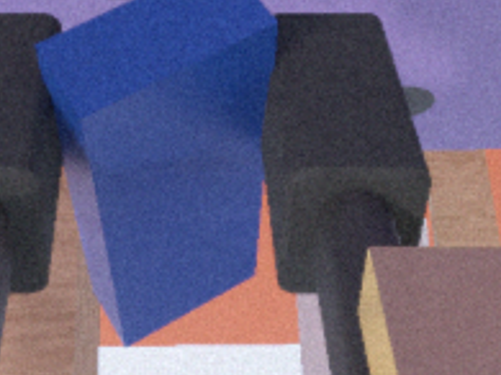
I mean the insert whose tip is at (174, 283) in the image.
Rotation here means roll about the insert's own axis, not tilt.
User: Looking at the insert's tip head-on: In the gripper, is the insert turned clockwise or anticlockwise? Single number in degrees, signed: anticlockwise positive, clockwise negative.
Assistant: -29.7
